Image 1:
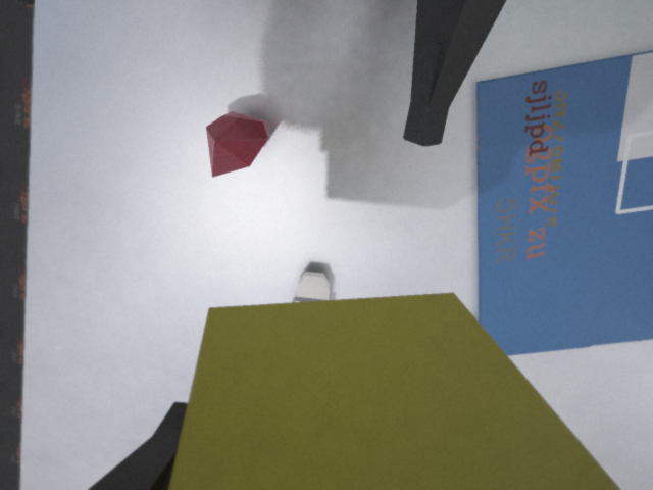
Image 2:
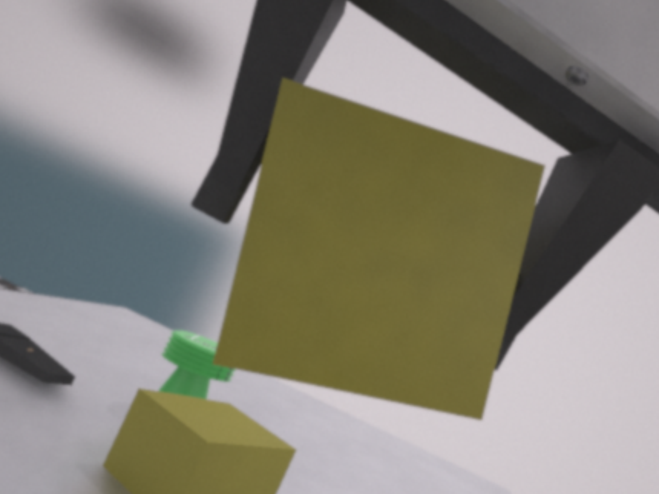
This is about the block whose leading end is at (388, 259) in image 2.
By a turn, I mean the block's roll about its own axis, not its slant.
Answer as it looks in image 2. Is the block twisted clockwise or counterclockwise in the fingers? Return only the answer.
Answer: counterclockwise
